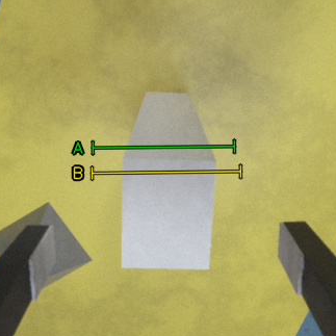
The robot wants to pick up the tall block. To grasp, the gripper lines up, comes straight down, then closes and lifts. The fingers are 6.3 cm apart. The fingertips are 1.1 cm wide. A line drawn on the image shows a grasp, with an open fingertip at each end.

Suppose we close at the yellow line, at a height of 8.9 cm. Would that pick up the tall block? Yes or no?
Yes
